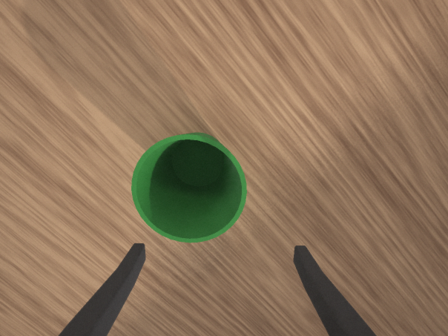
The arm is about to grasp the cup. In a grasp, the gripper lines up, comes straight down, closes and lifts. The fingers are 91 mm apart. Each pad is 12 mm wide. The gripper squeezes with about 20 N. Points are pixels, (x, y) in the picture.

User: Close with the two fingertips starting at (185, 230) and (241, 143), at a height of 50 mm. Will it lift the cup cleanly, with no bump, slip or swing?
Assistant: Yes.
